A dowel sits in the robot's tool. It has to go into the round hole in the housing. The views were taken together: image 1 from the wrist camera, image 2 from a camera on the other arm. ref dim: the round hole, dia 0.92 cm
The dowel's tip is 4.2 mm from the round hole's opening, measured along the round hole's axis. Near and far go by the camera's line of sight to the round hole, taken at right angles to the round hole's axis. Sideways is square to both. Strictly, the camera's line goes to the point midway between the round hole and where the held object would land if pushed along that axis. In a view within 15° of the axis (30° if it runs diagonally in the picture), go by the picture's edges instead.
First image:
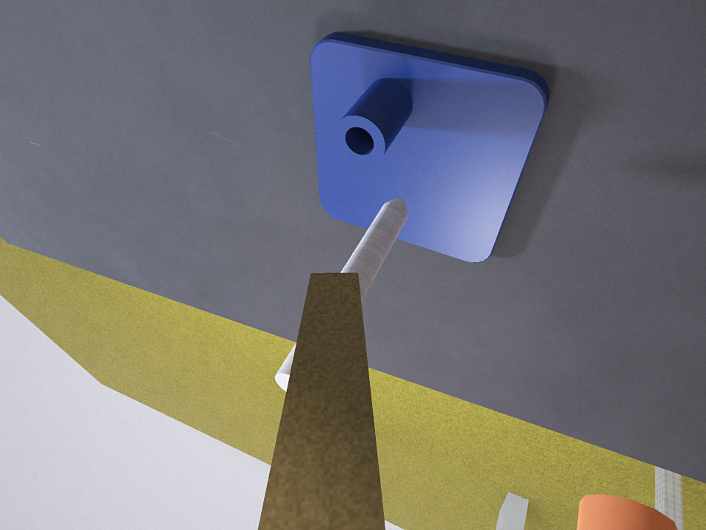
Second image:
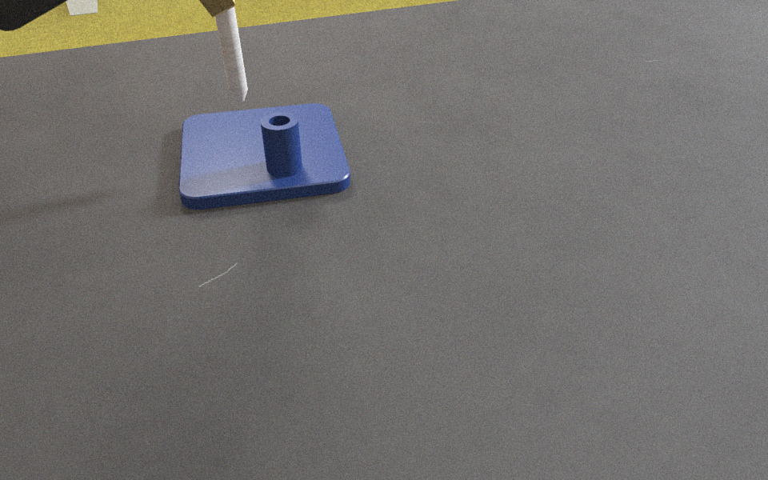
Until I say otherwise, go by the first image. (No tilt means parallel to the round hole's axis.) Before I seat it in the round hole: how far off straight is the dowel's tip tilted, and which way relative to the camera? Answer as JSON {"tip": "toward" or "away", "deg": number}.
{"tip": "away", "deg": 4}
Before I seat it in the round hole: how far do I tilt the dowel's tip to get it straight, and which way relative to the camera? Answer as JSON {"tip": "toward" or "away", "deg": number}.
{"tip": "toward", "deg": 4}
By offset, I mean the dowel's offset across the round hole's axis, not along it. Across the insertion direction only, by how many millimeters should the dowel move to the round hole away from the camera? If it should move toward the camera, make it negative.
-7.6 mm
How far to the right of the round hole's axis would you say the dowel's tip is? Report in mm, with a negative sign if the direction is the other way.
20.4
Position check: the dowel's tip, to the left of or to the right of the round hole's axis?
Right
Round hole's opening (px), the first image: (359, 141)
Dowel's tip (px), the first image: (399, 203)
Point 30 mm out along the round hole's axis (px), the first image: (311, 203)
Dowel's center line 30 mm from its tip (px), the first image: (362, 268)
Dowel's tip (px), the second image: (239, 99)
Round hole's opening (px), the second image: (279, 120)
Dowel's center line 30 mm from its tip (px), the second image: (228, 35)
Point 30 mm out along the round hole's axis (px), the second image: (271, 54)
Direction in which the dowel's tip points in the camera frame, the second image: [-0.01, 0.72, 0.69]
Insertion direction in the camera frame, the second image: [0.00, 0.78, 0.63]
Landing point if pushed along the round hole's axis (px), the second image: (241, 108)
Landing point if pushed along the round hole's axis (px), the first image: (404, 195)
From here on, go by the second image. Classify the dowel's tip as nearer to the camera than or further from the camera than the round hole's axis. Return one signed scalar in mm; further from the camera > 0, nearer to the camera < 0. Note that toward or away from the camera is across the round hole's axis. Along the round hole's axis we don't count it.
15.1
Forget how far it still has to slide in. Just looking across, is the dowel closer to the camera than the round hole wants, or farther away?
farther away
